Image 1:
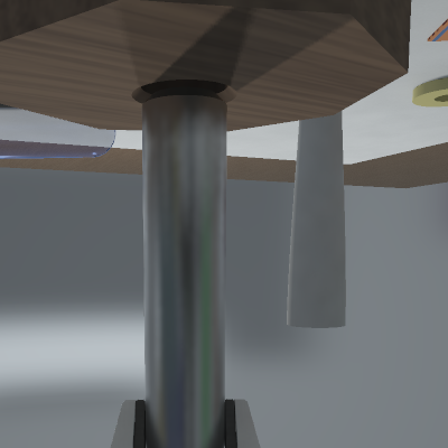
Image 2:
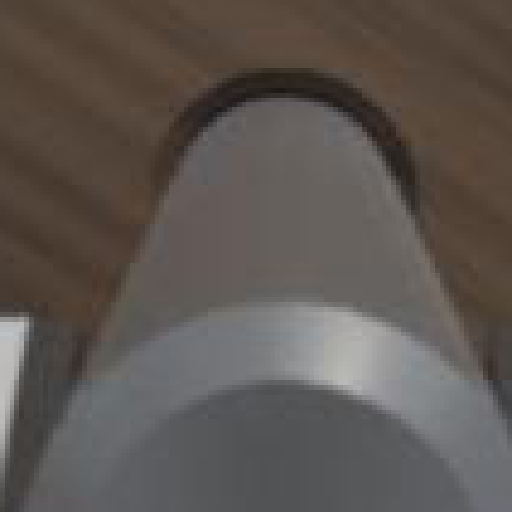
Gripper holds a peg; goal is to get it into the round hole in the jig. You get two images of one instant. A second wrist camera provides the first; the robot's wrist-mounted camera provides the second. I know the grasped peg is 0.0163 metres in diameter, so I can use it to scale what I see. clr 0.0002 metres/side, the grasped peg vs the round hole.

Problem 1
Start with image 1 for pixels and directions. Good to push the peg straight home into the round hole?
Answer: Yes. It's lined up and straight, so slide it straight in.
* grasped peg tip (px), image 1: (184,96)
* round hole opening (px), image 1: (184,95)
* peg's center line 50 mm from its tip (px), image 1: (184,355)
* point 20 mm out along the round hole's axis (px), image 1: (185,202)
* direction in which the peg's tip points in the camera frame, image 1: [0.00, -0.99, -0.14]
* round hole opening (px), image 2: (282,207)
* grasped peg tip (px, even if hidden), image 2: (282,209)
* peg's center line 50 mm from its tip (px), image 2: (282,362)
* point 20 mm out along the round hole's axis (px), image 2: (280,252)
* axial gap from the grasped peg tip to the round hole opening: 0.02 cm
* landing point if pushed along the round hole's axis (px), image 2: (282,208)
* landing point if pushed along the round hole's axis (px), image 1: (184,95)

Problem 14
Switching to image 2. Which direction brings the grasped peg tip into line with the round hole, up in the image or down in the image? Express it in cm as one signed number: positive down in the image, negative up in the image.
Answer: -0.01

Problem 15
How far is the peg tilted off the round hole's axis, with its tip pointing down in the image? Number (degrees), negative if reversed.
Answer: 0

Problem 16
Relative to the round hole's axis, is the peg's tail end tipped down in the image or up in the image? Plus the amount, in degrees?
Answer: 0°
